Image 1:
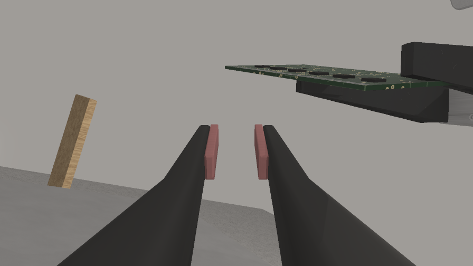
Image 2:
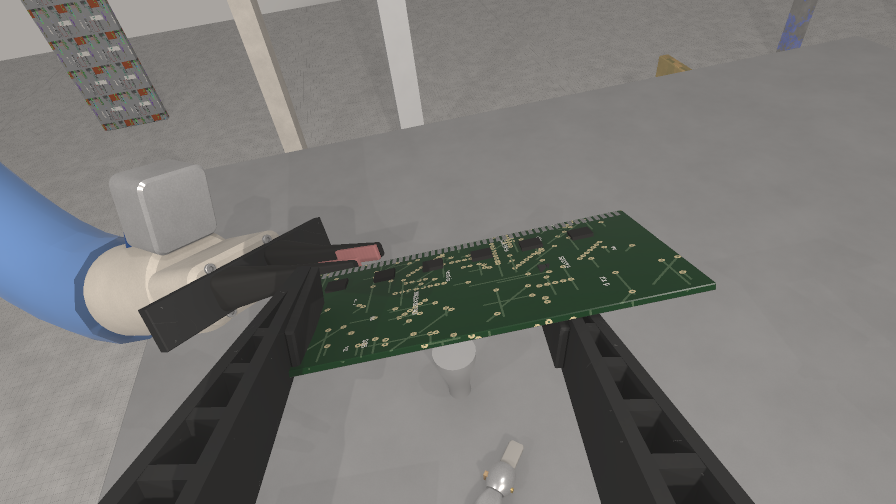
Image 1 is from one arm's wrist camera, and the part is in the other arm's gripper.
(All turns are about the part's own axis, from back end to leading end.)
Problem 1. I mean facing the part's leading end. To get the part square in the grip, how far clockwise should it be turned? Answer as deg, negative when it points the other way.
-12
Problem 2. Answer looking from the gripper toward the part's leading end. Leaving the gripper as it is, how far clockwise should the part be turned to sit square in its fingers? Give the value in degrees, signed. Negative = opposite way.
12
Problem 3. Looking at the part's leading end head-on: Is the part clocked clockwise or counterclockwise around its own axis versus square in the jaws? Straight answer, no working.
clockwise
